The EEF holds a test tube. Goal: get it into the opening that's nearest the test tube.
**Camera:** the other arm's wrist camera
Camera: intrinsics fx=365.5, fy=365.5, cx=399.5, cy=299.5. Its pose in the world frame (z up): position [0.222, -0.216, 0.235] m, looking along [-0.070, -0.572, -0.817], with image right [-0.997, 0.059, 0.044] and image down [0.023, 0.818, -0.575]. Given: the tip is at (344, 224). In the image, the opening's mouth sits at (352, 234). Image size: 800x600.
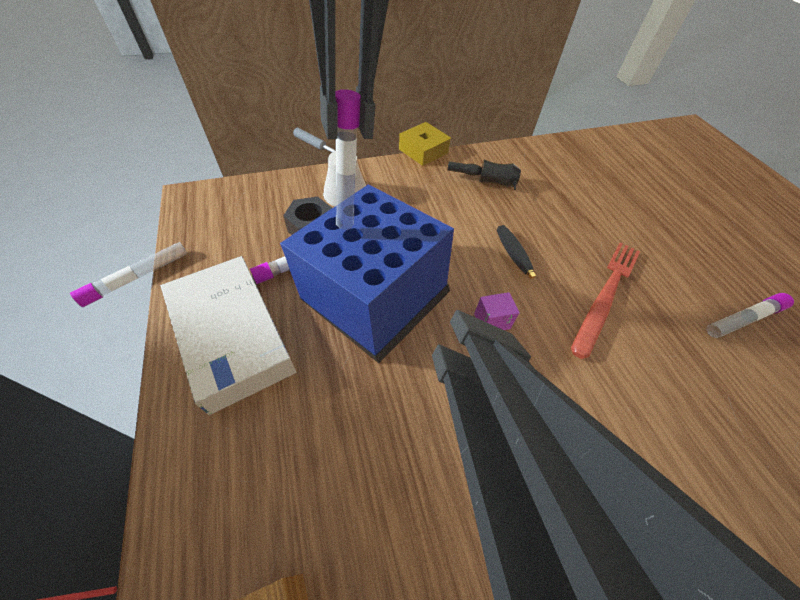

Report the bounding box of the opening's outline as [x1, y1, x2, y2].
[342, 228, 362, 241]
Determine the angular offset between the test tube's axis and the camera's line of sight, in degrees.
52°
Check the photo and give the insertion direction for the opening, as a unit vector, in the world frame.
[-0.06, 0.06, -1.00]
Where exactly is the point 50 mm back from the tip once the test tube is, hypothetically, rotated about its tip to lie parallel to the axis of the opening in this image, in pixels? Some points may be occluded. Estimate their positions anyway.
(333, 157)
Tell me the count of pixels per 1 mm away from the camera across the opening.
1.0
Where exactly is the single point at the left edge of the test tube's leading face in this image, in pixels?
(337, 225)
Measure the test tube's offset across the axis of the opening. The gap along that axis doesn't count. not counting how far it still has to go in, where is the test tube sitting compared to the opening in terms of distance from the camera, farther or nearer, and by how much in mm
farther, 3.6 mm
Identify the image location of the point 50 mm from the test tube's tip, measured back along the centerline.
(346, 156)
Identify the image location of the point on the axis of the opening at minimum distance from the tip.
(351, 227)
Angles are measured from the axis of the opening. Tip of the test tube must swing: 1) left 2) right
2
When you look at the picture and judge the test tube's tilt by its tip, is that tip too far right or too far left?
The tip is too far left.
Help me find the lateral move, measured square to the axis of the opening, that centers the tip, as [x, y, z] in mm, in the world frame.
[-4.7, 3.0, 0.4]
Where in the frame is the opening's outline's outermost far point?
(351, 228)
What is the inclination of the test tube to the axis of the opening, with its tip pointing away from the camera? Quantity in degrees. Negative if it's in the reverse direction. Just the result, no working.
-1
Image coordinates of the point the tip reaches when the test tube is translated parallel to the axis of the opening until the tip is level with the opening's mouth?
(346, 232)
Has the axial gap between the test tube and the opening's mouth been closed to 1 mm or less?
no
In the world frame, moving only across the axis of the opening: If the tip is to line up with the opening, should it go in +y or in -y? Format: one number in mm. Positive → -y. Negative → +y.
-3.0
